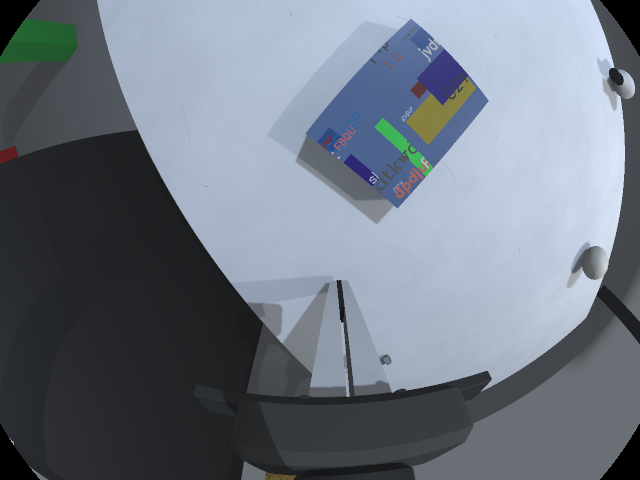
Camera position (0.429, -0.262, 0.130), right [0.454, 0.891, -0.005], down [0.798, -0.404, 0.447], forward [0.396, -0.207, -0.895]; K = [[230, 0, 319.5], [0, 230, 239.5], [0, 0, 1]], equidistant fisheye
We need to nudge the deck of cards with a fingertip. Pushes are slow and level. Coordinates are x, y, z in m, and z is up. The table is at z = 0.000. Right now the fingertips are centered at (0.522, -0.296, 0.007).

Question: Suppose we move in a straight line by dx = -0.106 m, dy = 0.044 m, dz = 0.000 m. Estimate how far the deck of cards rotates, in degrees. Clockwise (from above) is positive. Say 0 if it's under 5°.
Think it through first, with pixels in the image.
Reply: The push goes from (338, 287) to (326, 103).
In the image, it goes mostly up.
The center of mass is at (403, 110).
The push's line passes left of the center of mass.
Pushing up, left of the center of mass, turns it clockwise.
Answer: 31

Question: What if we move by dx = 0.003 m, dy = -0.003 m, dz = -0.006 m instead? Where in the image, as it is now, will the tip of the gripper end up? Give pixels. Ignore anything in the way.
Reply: (336, 287)

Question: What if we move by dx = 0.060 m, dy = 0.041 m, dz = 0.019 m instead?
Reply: (420, 334)

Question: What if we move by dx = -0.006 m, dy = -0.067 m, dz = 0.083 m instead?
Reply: (226, 412)
